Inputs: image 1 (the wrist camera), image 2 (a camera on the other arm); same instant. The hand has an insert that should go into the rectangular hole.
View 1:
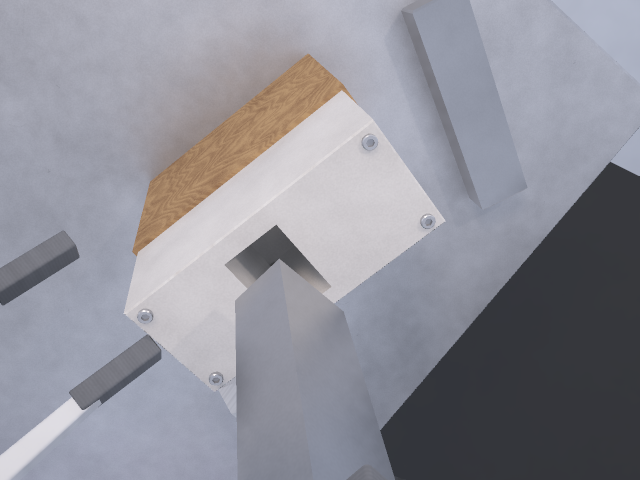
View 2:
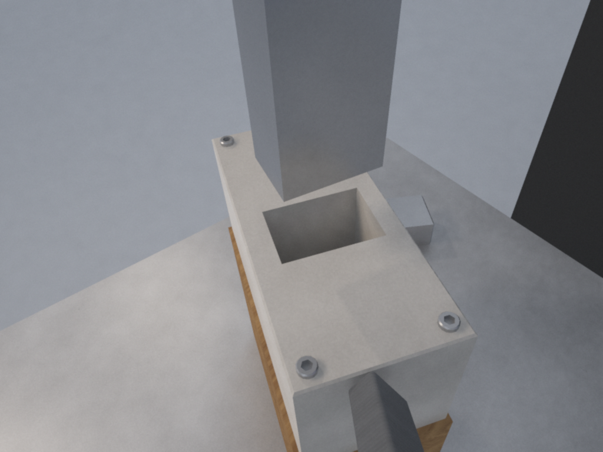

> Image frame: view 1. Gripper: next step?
Tilt the insert's rear end 2° right, pivoting on its tip. Turn it 8° clockwise, as seen from its rear end. Shift the insert 1.4 mm left. Then push it straight in.
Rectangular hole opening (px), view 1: [279, 276]
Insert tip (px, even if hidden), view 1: [290, 304]
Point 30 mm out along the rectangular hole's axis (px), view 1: [289, 319]
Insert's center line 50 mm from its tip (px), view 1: [306, 406]
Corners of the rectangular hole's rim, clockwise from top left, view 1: [224, 264], [276, 224], [331, 286], [282, 323]
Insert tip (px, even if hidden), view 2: [317, 165]
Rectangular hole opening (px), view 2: [322, 223]
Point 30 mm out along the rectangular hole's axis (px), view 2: [319, 146]
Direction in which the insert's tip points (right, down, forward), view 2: [0.04, 0.67, 0.74]
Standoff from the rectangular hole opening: 22.5 mm
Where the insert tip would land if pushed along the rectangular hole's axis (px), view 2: [320, 219]
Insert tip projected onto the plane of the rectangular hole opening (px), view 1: [282, 273]
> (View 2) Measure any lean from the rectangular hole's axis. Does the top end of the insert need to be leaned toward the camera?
No
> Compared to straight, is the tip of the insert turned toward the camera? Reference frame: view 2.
No
